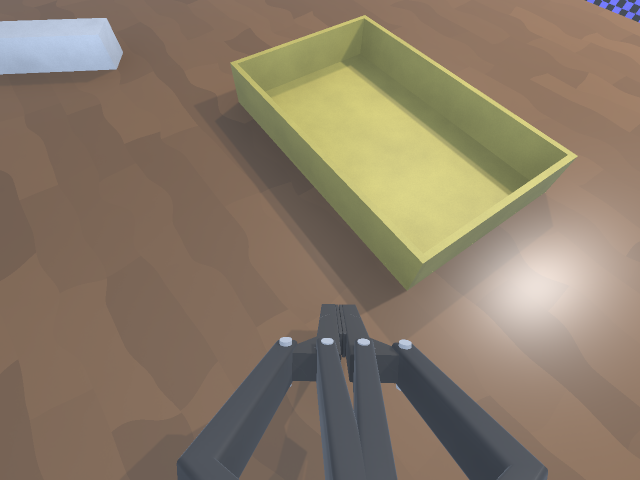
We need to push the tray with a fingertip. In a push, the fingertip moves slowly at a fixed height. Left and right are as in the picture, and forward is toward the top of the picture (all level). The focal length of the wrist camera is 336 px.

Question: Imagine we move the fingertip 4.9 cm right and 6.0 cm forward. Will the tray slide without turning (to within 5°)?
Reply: No

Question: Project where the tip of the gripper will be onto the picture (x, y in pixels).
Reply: (417, 218)

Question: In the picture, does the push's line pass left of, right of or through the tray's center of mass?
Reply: Right of it

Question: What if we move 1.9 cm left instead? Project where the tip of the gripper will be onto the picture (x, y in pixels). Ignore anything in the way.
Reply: (300, 314)

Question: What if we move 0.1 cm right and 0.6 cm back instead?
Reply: (341, 325)
